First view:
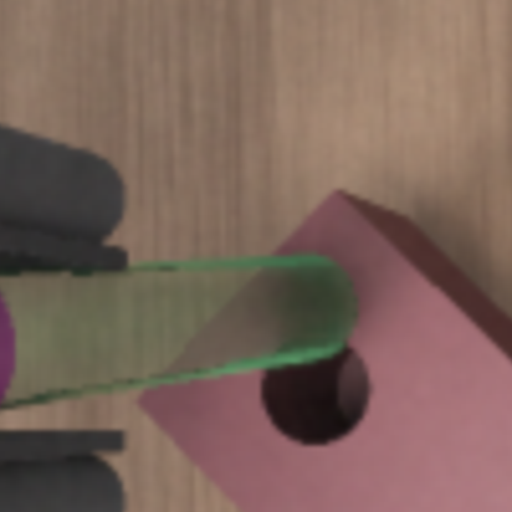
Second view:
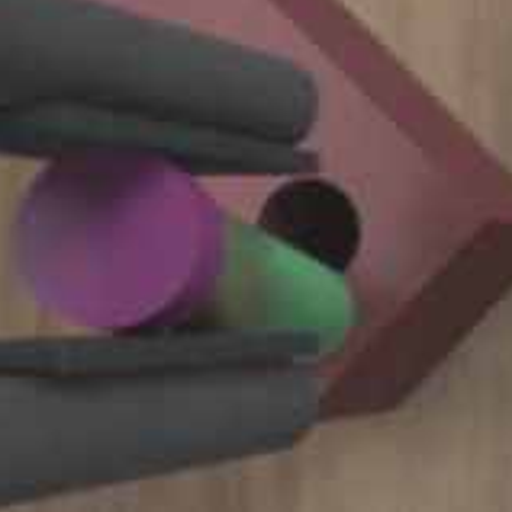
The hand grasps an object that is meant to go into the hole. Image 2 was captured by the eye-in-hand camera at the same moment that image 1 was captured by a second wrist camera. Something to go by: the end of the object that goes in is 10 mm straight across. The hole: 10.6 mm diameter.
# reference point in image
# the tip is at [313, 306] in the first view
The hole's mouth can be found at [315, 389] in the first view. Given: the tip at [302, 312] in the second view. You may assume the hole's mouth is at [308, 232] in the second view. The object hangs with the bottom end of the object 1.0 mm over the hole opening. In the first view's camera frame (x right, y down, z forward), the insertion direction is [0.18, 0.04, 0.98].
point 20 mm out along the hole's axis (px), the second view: [225, 225]

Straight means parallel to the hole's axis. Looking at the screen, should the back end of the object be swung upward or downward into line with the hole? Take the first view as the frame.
upward
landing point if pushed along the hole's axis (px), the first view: [316, 306]
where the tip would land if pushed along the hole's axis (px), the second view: [306, 312]

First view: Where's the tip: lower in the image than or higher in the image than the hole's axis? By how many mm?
higher, 8 mm

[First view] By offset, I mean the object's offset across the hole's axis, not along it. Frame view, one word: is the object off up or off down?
up
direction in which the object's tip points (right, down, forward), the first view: [0.36, -0.04, 0.93]
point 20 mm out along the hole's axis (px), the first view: [256, 389]
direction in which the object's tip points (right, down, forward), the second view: [0.02, 0.12, 0.99]

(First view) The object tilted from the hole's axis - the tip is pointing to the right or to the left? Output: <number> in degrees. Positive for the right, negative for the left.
10

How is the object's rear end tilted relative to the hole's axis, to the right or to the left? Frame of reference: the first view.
left
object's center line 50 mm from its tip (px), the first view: [18, 337]

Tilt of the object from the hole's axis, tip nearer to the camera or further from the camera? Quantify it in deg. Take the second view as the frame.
further, 10°
